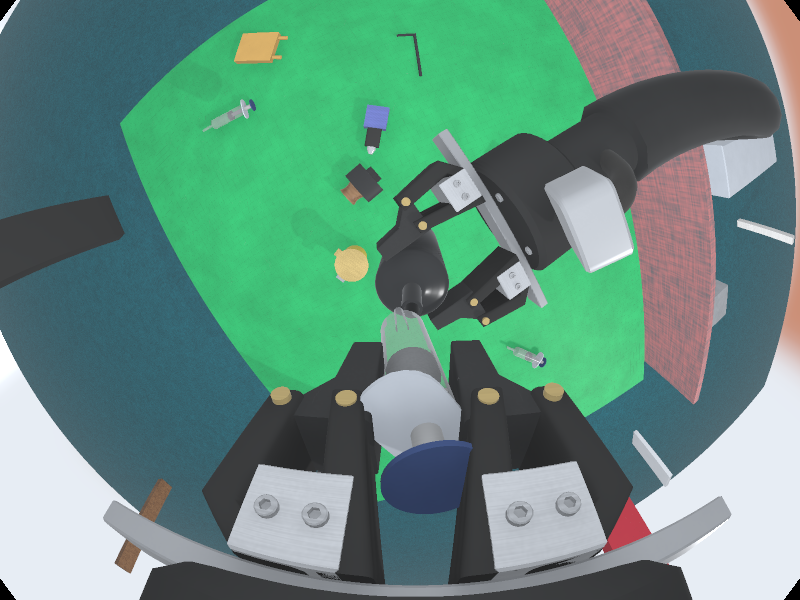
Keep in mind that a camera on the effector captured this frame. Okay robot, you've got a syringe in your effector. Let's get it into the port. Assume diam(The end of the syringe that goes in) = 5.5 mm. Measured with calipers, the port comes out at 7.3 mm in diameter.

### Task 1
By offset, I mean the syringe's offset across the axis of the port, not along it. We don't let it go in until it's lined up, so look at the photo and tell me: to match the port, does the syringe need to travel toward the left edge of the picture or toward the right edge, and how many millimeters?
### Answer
Toward the right edge, 6.3 mm
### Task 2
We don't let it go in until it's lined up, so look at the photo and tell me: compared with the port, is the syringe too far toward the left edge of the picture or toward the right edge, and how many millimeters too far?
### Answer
Toward the left edge, 6.3 mm
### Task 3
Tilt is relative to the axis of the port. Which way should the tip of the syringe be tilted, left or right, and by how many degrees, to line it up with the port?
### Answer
Right, 6 degrees
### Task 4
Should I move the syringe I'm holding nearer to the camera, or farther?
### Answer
I should move it nearer.
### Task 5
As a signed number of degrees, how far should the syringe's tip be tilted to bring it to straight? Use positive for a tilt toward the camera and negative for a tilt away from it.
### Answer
+8°
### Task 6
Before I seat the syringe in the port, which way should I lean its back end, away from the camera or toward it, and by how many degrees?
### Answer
Away from the camera, by 8 degrees.
